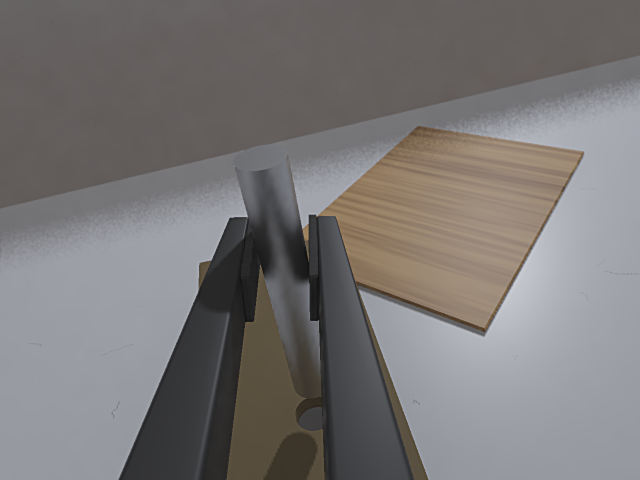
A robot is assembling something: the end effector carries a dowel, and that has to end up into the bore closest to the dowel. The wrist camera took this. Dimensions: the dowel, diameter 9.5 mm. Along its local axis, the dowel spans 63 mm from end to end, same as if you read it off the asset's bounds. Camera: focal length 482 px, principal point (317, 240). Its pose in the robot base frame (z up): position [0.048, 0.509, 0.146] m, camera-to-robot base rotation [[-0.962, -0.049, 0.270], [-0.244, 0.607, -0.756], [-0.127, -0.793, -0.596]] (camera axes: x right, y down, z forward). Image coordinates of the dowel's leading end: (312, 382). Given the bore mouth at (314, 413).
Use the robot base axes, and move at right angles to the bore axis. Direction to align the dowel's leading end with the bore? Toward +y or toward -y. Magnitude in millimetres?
2.3 mm +y
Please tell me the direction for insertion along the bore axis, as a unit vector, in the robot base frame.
[0.00, 0.00, -1.00]
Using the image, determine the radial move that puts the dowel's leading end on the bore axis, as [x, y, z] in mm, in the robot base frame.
[0.2, 2.3, 0.0]
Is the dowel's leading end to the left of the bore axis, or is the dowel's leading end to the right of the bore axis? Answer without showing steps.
right
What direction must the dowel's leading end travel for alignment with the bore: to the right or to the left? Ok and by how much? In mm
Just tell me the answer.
1.2 mm left
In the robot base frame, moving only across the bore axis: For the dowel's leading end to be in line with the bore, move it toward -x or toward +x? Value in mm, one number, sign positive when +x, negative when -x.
0.2
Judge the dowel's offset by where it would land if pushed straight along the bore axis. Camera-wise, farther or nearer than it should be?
Farther
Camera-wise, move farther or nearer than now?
Nearer
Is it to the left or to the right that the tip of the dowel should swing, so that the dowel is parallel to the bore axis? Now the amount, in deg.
1° left
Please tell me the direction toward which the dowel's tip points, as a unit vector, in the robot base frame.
[-0.01, 0.00, -1.00]
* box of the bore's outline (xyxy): [295, 396, 333, 430]
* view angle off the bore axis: 34°
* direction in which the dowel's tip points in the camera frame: [0.14, 0.79, 0.60]
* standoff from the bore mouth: 9.8 mm
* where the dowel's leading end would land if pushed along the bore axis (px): (317, 405)
